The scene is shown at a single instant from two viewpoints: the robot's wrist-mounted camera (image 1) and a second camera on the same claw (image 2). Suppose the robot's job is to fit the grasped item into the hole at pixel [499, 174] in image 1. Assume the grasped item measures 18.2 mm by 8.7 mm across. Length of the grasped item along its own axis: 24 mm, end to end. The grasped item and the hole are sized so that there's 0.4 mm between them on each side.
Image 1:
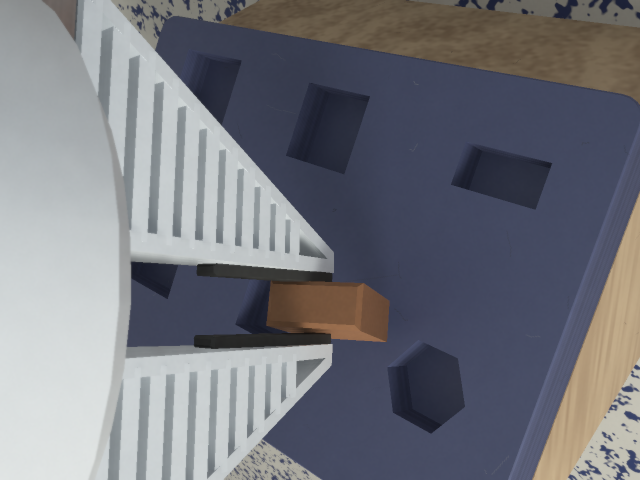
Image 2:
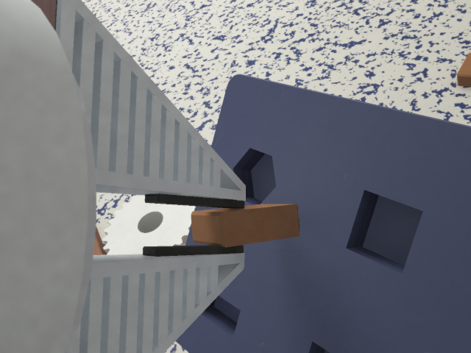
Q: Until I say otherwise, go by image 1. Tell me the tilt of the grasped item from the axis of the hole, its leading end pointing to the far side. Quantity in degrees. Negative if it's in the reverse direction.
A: +15.7
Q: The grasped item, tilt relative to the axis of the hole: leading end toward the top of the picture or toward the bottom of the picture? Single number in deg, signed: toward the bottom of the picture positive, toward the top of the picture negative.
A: +9.9
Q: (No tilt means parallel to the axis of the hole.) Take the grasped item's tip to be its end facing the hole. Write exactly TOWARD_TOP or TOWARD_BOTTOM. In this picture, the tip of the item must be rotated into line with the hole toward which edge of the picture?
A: TOWARD_TOP
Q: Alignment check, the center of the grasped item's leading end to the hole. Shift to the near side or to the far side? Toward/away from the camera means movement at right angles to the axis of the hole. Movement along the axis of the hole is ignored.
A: near side
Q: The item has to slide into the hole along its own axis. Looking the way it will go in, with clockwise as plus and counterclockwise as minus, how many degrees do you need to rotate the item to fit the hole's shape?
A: +20.1°
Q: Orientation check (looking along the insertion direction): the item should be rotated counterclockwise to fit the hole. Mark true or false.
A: False
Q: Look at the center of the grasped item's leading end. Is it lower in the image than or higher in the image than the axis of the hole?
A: lower
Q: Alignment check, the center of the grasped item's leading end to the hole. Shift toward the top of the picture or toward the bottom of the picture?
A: up
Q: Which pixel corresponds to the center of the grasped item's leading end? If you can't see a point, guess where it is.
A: (347, 319)
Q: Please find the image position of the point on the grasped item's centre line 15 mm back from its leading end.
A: (327, 310)
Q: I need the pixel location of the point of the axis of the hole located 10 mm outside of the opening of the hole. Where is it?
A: (479, 164)
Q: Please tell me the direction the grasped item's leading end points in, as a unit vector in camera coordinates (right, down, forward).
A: [0.30, 0.23, 0.92]
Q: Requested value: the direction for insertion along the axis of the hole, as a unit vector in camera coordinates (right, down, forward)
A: [0.58, 0.12, 0.81]
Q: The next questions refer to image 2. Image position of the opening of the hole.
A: (216, 310)
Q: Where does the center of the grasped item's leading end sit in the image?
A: (281, 219)
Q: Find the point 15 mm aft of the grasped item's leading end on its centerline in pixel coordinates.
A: (235, 224)
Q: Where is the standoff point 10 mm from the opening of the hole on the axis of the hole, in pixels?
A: (194, 314)
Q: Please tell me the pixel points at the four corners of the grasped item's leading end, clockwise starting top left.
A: (264, 206), (297, 206), (300, 232), (266, 230)
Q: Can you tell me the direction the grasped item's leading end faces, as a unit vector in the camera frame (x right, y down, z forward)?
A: [0.87, -0.06, 0.50]
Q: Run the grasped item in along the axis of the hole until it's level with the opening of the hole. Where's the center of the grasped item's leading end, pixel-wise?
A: (294, 219)
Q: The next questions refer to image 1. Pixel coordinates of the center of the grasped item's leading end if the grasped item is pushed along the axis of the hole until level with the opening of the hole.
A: (362, 320)
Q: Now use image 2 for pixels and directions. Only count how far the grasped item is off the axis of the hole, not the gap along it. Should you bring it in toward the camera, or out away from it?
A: Out away from it
